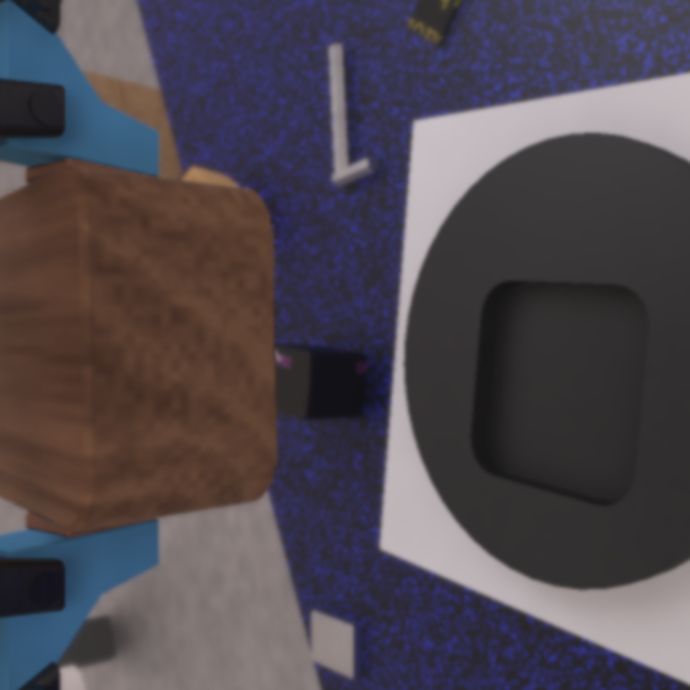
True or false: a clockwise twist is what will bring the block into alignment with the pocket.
True
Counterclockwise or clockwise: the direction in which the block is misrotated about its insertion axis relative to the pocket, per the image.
counterclockwise
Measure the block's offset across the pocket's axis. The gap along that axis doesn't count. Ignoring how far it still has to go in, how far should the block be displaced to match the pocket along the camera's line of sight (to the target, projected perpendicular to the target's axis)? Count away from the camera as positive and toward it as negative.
-3.5 mm
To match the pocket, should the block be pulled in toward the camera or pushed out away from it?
Pulled in
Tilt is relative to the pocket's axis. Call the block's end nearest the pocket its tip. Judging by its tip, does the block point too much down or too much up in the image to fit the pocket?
up
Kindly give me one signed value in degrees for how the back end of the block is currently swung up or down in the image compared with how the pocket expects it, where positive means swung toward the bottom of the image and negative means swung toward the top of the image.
+2°
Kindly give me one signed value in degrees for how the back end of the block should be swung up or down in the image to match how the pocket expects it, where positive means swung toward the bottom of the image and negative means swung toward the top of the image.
-2°
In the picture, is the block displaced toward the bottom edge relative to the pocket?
No
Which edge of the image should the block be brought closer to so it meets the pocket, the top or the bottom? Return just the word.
bottom
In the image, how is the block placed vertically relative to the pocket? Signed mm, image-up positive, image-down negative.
+7.3 mm
